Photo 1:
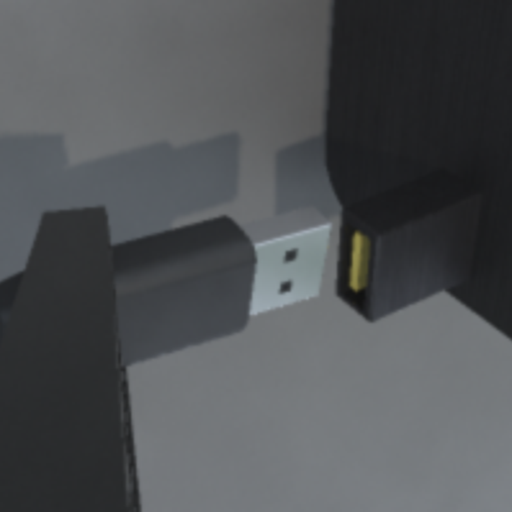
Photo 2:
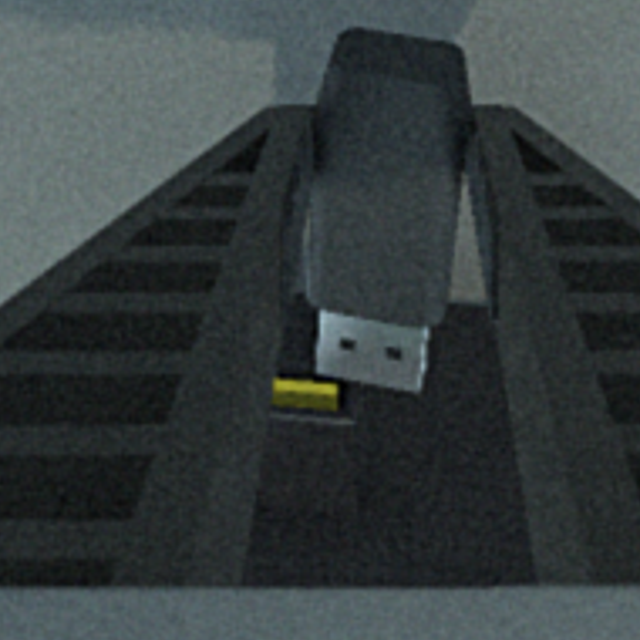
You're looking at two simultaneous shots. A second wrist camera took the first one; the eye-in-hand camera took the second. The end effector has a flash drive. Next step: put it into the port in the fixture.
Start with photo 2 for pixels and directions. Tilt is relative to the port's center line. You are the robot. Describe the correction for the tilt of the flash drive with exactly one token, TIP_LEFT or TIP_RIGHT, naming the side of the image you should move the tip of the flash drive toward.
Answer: TIP_RIGHT
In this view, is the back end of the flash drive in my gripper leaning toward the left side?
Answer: No
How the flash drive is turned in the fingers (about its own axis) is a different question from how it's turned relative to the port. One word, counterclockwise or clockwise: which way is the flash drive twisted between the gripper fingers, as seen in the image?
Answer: clockwise
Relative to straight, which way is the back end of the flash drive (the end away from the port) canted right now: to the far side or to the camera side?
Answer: Far side
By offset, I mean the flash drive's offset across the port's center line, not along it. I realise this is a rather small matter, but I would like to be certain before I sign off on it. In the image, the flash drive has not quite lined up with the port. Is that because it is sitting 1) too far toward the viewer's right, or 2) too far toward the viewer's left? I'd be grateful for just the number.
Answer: 1
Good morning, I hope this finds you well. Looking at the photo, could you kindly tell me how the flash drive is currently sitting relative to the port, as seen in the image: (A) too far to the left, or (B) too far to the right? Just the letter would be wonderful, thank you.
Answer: B
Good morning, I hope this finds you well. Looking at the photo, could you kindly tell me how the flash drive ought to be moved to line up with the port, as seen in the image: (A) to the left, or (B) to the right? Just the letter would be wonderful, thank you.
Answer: A
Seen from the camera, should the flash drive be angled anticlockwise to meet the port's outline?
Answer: Yes
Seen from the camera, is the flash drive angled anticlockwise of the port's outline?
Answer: No
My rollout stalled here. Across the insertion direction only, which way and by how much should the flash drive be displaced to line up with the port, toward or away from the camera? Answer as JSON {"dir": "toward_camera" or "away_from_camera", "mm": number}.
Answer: {"dir": "away_from_camera", "mm": 6.0}
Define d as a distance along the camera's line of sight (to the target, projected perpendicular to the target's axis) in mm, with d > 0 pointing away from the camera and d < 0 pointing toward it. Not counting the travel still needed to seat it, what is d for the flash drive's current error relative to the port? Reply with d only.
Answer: -6.0
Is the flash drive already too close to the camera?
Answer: Yes
